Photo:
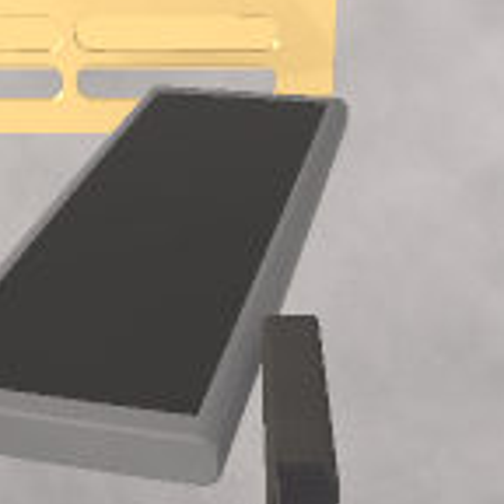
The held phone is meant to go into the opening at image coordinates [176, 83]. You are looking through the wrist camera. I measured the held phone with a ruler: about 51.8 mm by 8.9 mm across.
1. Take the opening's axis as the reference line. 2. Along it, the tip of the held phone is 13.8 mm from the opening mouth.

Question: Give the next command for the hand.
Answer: Tilt the held phone's back end 13° right, pivoting on its leading end. Shift the held phone 18 mm left. Then guide it straight in.
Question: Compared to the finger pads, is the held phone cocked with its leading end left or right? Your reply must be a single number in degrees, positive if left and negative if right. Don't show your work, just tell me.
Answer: -13
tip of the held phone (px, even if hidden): [246, 107]
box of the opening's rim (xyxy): [77, 66, 276, 100]
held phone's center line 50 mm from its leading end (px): [195, 190]
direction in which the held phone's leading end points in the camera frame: [0.17, -0.42, 0.89]
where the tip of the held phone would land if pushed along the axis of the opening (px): [246, 88]
